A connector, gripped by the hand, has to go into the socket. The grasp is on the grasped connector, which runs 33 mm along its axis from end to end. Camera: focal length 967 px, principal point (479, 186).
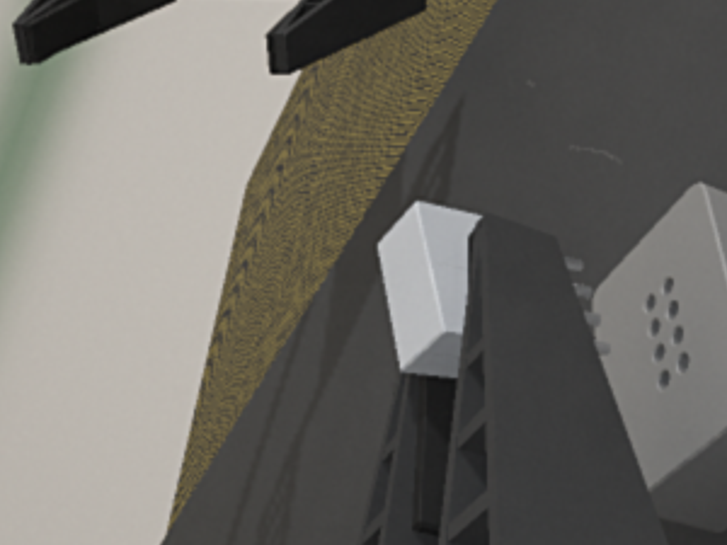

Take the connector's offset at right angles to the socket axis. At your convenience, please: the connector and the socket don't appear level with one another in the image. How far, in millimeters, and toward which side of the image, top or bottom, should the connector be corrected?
Toward the top, 1 mm
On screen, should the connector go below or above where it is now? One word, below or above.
above
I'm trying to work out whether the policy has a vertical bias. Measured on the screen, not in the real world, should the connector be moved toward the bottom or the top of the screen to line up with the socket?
Top
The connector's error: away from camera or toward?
Away from the camera.
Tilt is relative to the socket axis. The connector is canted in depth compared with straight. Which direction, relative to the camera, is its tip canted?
Away from the camera
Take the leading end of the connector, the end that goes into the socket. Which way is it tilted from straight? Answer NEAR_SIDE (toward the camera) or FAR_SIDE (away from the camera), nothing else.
FAR_SIDE
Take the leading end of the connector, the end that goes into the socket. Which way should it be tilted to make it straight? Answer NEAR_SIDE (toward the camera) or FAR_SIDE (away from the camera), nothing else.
NEAR_SIDE
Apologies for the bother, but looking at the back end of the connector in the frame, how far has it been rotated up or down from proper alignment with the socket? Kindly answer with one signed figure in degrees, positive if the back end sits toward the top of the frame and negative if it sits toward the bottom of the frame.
-6°
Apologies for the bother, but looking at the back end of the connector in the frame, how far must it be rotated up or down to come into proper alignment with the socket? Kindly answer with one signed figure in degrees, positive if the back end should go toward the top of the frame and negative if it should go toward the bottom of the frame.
+6°
